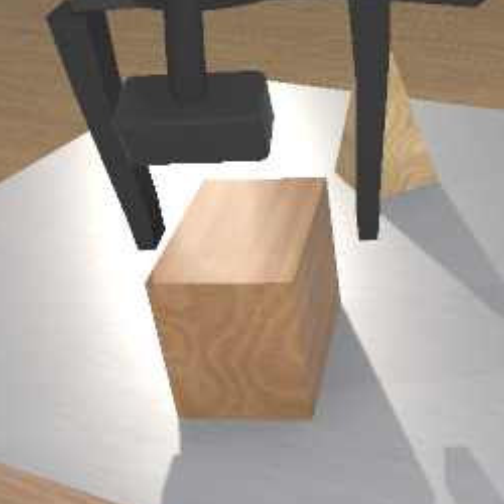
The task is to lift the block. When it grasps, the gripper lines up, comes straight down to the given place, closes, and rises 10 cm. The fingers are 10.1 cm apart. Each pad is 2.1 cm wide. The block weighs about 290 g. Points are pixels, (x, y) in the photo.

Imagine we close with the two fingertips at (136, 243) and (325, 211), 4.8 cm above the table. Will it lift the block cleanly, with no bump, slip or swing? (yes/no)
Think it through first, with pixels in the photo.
Way in: clear.
The fingers overlap it by 2.9 cm from their tips.
They meet a corner or a slope.
That's too steep for friction to hold.
Answer: no
